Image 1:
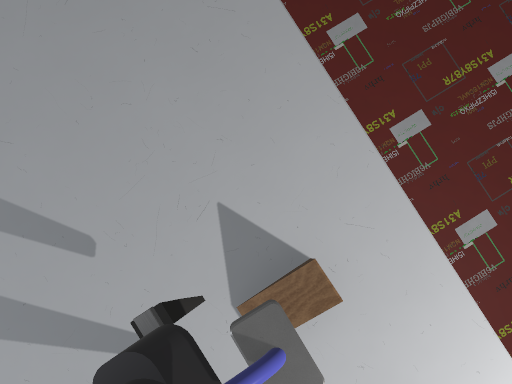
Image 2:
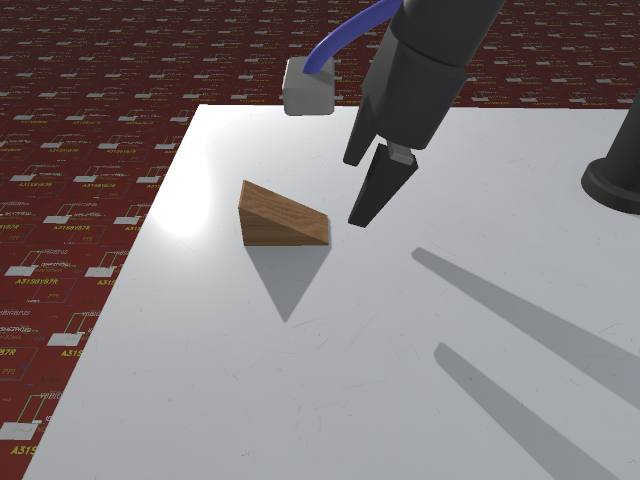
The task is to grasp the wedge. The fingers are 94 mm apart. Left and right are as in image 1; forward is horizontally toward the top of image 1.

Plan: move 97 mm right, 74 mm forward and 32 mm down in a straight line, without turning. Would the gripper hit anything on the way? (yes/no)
no
